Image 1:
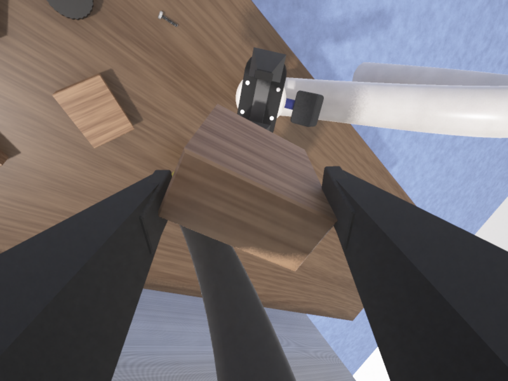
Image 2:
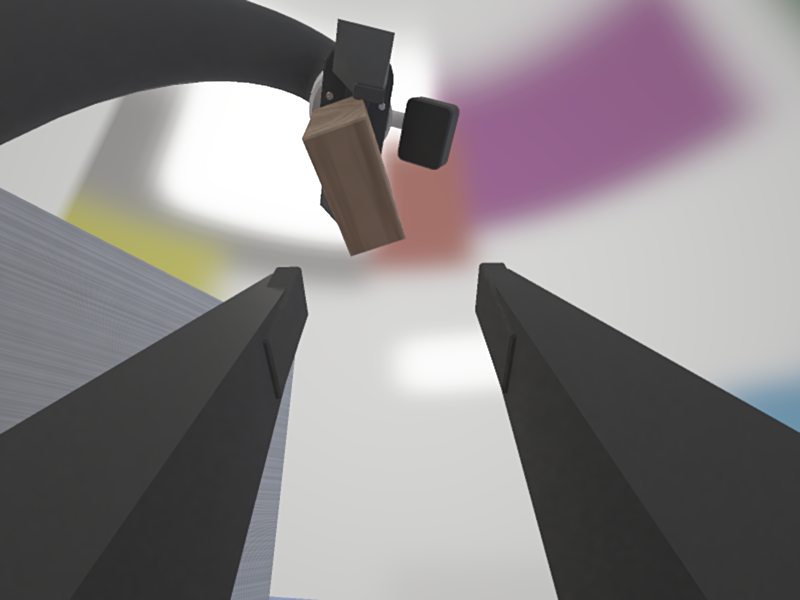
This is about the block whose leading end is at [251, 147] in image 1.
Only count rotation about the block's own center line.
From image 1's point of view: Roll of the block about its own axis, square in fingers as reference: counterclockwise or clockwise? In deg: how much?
Clockwise, 28.4 degrees
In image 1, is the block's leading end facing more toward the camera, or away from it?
Away
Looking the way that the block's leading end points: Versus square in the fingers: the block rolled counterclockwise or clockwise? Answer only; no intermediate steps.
Clockwise
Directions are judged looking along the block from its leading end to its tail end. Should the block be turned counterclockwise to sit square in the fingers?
No
